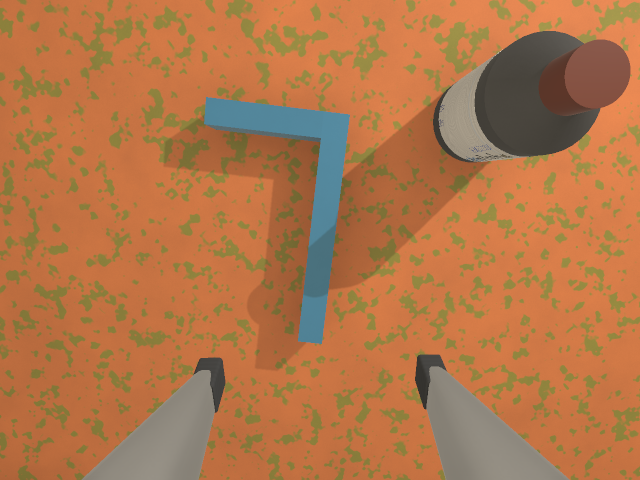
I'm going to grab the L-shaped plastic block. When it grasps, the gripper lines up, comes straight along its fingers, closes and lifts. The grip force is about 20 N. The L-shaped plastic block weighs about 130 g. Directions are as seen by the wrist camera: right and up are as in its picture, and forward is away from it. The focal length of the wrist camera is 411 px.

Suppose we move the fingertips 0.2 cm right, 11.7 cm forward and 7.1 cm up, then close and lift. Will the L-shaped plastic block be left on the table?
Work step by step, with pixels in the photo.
Open fingertips: [267, 213] and [379, 212]
Their height above the table: 3.8 cm
Way in: clear.
Between the pads: nothing. They close 0.5 cm short of it.
Answer: Yes.

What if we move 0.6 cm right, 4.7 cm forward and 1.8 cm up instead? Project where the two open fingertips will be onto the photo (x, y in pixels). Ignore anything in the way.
[256, 307] and [405, 304]

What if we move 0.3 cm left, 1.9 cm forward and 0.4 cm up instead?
[227, 348] and [399, 345]

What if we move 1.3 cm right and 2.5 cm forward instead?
[264, 353] and [431, 351]

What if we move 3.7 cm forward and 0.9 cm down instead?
[241, 364] and [397, 362]

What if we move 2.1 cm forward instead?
[235, 355] and [404, 353]

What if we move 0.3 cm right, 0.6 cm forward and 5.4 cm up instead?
[234, 235] and [419, 233]

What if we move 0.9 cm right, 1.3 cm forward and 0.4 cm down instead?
[252, 370] and [429, 368]
